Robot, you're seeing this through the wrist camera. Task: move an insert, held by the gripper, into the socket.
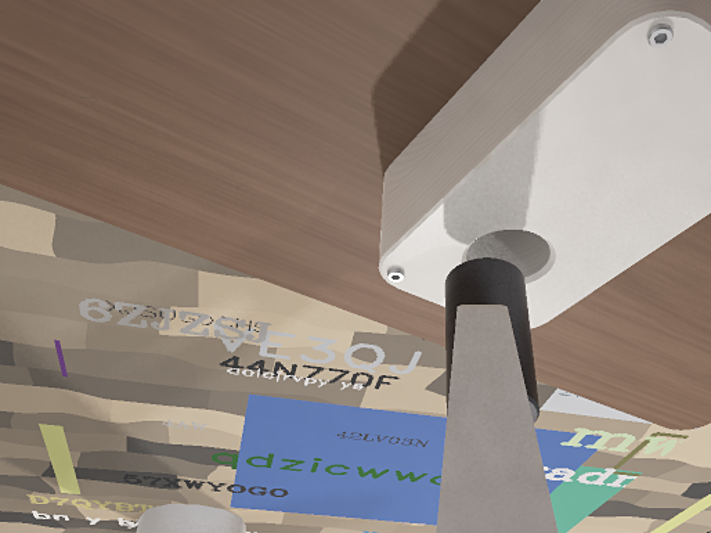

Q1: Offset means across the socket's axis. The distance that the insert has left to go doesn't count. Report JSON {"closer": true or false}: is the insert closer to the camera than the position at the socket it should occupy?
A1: {"closer": true}
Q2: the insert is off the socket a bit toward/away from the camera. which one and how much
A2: toward, 3.8 mm
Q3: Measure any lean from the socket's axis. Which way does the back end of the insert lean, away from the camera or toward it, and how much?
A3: Toward the camera, 5 degrees.
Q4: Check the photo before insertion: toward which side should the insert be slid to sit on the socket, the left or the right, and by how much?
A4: The right, 5.5 mm
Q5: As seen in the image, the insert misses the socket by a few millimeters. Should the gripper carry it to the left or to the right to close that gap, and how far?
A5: To the right, 5.5 mm
